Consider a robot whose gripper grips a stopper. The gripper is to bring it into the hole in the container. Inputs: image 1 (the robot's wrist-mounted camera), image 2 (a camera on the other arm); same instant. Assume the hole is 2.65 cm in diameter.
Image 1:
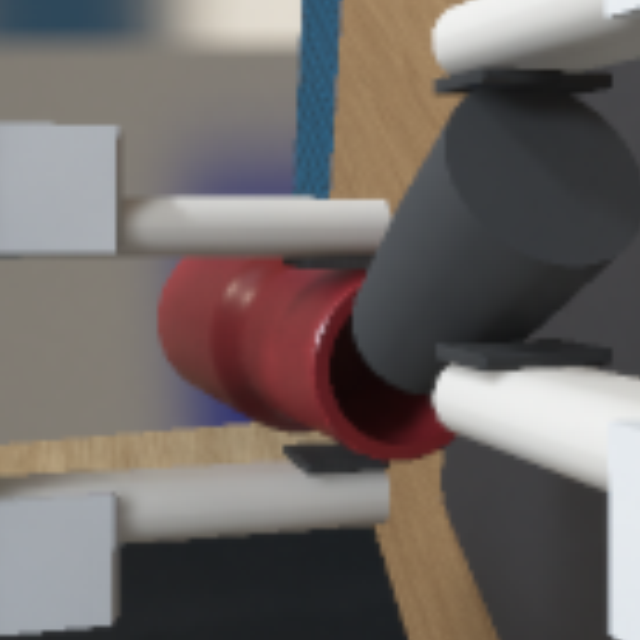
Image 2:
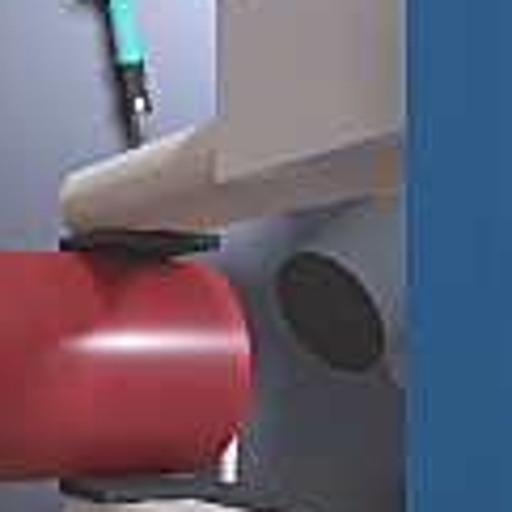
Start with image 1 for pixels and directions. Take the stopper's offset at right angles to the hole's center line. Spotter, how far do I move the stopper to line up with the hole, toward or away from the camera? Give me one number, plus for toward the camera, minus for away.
-8.3 mm
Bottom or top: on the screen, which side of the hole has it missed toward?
top
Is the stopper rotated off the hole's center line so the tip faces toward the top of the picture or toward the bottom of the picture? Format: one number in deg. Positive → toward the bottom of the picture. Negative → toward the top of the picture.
+30.1
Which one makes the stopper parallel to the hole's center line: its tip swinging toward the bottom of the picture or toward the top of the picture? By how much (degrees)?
Up, 30.1 deg
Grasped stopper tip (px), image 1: [419, 329]
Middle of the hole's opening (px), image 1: [404, 365]
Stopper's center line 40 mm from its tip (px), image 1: [533, 186]
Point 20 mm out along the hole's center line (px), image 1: [452, 380]
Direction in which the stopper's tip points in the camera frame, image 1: [-0.35, 0.53, 0.77]
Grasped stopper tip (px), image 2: [328, 313]
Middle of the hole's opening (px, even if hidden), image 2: [187, 366]
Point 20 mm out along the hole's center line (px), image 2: [291, 366]
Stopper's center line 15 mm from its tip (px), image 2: [389, 267]
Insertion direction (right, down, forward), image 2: [-0.89, 0.00, -0.46]
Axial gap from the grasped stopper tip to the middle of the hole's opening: 22.1 mm
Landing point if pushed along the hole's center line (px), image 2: [211, 310]
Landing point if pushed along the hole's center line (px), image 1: [368, 318]
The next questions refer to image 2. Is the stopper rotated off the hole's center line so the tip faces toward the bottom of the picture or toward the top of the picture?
Down
